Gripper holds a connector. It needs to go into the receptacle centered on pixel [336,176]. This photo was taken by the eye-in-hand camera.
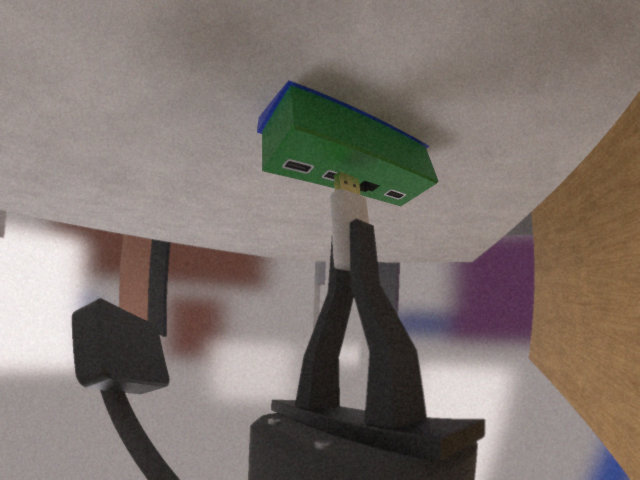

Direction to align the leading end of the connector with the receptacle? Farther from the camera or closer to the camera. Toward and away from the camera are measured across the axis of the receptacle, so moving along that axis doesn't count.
farther
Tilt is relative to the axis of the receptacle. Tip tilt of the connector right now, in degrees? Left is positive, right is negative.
-4°
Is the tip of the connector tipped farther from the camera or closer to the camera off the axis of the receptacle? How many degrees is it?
3° farther
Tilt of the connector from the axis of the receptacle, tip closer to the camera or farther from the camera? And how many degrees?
3° farther
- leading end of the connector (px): (346, 177)
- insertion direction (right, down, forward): [-0.11, -0.92, 0.37]
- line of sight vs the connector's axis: 53°
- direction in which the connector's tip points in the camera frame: [-0.03, -0.91, 0.41]
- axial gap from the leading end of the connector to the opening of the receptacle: 5 mm
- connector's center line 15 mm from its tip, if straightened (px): (351, 203)
